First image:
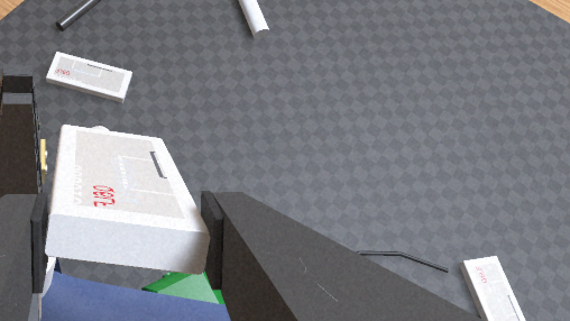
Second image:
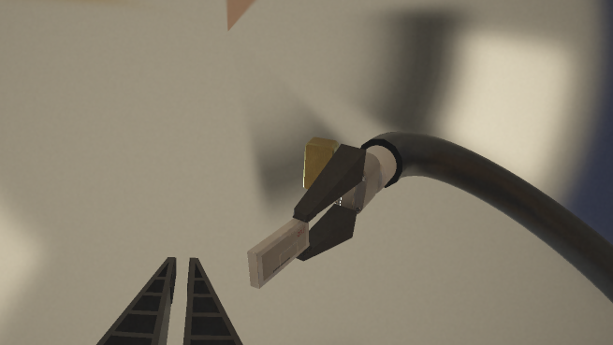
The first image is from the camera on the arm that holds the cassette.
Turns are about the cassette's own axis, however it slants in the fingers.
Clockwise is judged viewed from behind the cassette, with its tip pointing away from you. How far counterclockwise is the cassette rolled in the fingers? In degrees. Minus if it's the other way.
-9
